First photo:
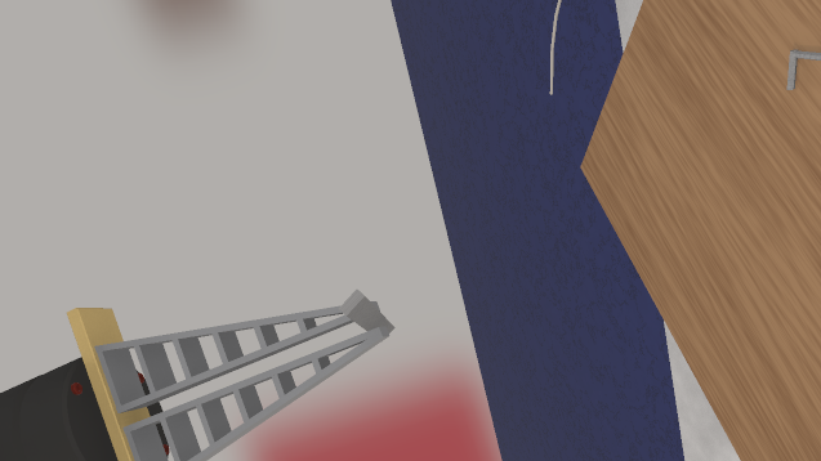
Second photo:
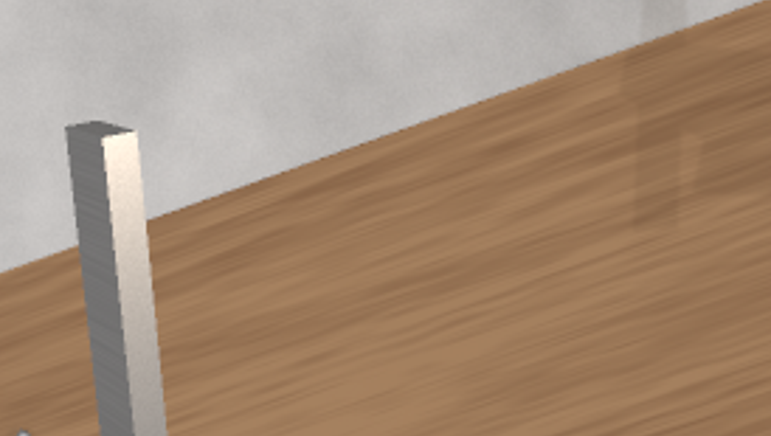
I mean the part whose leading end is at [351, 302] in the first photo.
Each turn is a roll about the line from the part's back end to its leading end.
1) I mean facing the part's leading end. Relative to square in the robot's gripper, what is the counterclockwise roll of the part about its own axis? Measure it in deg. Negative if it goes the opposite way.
27
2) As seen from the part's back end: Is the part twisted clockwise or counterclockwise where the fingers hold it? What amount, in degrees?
27 deg clockwise
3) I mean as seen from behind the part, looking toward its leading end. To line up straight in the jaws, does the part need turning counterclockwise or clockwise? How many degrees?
27 deg counterclockwise
